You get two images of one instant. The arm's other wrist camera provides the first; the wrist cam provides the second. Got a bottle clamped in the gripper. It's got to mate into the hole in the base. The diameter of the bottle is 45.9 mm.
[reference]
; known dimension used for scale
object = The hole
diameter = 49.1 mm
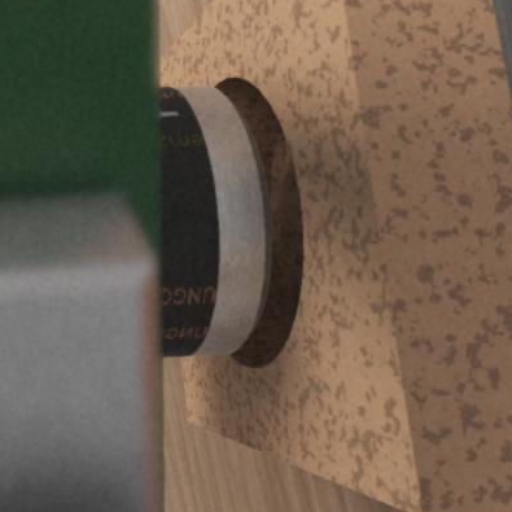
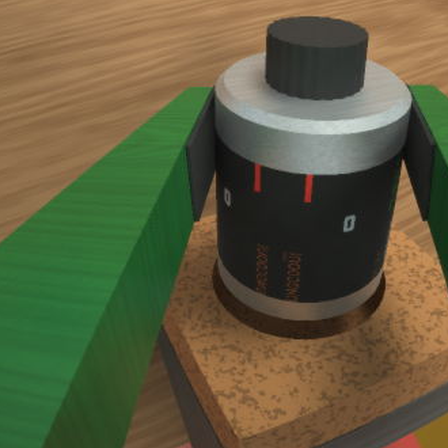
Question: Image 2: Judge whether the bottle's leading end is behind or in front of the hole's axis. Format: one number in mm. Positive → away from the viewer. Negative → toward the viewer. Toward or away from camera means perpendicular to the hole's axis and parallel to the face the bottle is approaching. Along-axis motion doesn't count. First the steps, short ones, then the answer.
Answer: Image 2: leading end at [299, 266], hole at [299, 274]
Image 1: leading end at [218, 217], hole at [233, 220]
Let g be the gap along the axis, d the offset away from image 2's camera, and s the offset to the right in image 2
s ≈ 0.0 mm
In image 2 it looks 2.4 mm out along the axis: 0.74 g + 0.68 d = 2.4
In image 1 it looks 2.5 mm out along the axis: 0.93 g + 0.33 d - 0.16 s = 2.5
Solving: g = 2.3 mm, d = 1.0 mm
Answer: 1.0
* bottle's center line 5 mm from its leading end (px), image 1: [189, 218]
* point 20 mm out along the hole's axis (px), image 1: [117, 224]
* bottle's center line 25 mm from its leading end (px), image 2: [305, 194]
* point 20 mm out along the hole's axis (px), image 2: [303, 219]
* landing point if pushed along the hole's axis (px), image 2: [299, 272]
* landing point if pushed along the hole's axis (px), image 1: [231, 217]
